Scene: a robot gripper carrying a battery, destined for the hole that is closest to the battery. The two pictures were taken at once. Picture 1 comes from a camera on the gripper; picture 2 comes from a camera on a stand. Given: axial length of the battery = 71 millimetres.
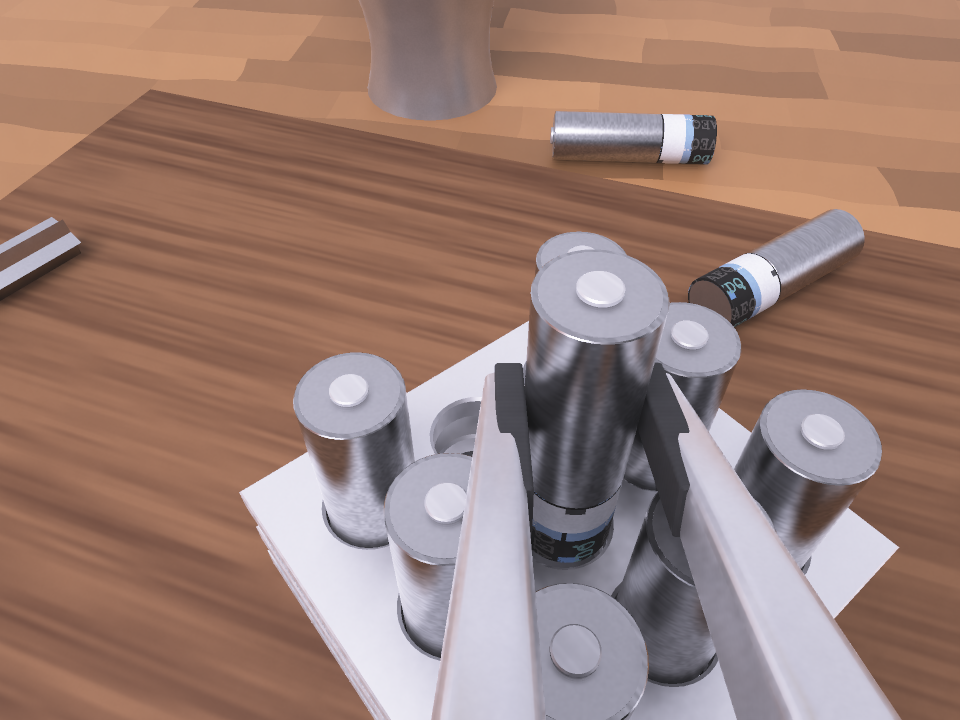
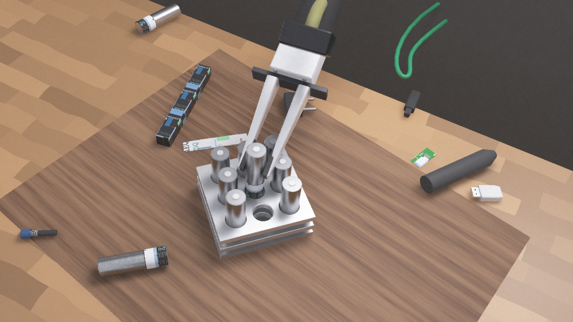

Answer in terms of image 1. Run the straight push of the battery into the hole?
Yes. It's lined up and straight, so slide it straight in.
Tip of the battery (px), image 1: (562, 519)
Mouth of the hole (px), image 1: (561, 520)
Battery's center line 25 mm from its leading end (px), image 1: (572, 457)
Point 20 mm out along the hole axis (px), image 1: (569, 472)
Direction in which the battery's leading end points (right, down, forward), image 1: [0.00, 0.67, 0.74]
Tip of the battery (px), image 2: (254, 190)
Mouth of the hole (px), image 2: (254, 190)
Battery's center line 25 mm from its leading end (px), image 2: (255, 176)
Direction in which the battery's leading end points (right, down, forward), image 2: [-0.07, 0.64, 0.77]
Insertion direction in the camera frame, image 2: [-0.07, 0.64, 0.77]
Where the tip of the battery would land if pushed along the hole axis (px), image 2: (254, 190)
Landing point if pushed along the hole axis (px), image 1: (562, 520)
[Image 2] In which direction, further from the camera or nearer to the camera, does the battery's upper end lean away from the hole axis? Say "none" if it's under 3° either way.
none
